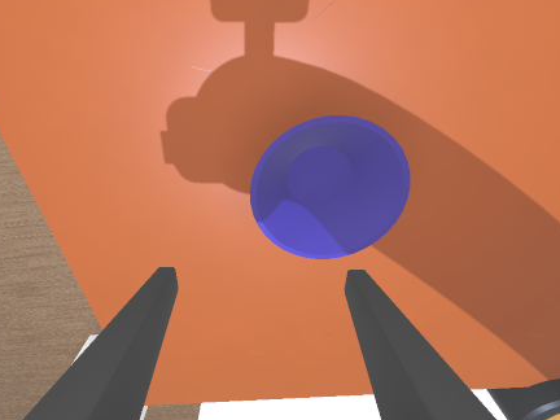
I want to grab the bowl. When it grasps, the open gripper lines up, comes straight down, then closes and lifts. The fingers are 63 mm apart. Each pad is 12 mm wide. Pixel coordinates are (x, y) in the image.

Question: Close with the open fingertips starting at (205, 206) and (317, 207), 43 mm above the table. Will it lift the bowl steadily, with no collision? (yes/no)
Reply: no
